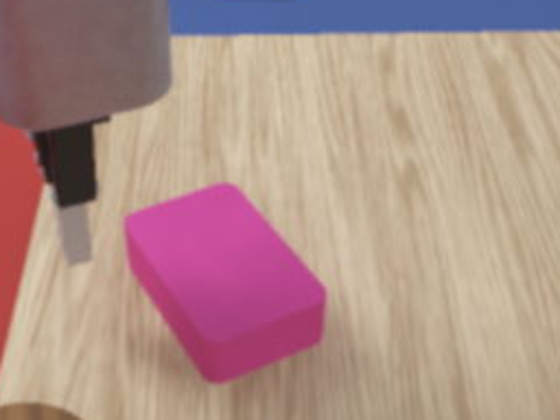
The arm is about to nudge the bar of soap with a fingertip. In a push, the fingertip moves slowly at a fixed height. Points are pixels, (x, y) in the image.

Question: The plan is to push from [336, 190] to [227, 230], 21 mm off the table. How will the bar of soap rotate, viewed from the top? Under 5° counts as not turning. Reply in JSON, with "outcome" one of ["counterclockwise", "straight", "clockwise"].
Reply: {"outcome": "counterclockwise"}

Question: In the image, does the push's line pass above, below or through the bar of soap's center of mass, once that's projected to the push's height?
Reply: Above it

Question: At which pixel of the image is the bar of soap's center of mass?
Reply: [220, 276]
